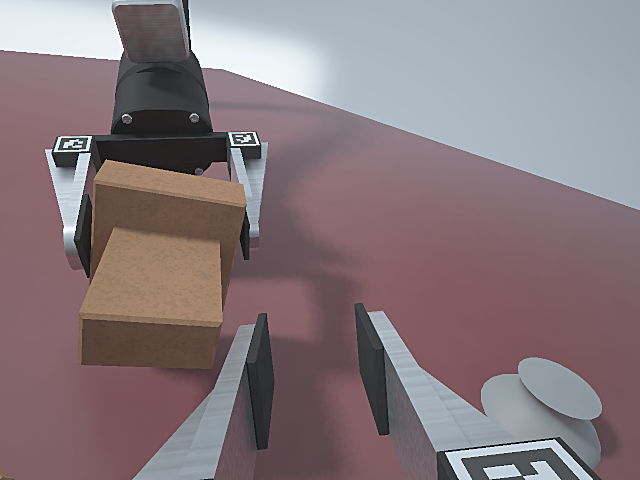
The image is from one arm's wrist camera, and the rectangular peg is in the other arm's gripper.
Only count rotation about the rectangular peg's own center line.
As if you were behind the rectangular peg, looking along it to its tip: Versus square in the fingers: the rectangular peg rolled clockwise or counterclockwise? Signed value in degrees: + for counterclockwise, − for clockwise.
13
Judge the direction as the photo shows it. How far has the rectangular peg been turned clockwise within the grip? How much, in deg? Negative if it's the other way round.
13
